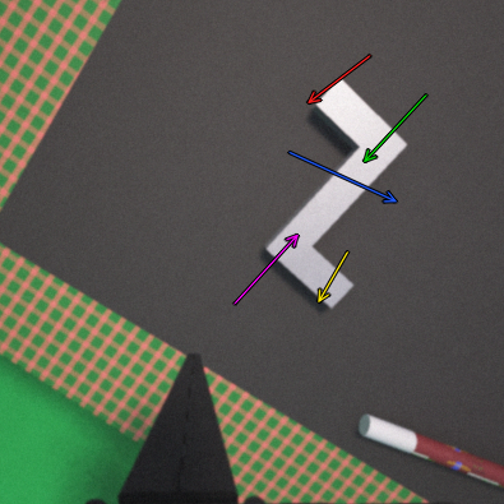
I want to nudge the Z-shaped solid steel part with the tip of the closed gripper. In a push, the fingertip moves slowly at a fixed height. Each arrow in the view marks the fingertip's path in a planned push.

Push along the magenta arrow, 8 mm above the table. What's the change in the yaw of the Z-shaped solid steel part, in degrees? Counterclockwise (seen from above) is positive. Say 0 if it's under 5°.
0
